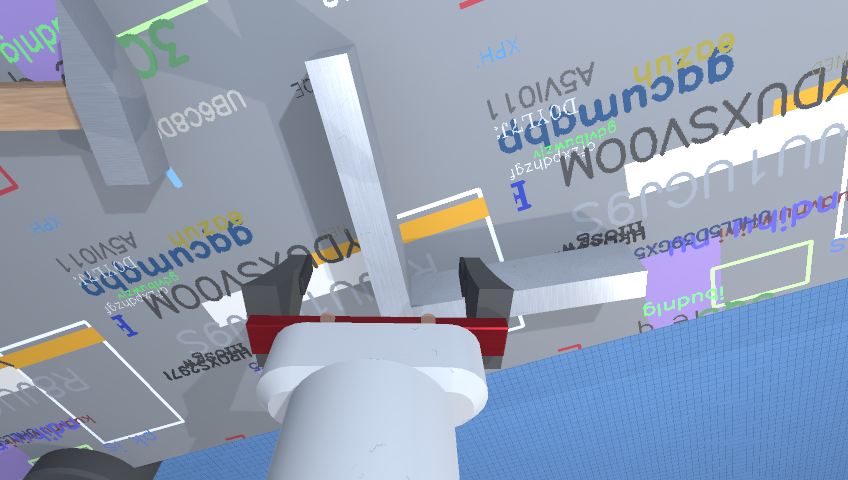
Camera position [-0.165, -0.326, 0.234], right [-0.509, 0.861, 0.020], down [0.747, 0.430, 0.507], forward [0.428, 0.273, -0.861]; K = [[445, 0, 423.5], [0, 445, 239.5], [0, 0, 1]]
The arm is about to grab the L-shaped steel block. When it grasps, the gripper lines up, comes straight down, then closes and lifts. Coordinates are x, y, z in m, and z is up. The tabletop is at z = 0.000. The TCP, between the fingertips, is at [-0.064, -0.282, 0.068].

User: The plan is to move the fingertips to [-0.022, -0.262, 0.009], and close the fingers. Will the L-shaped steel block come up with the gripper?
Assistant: No.
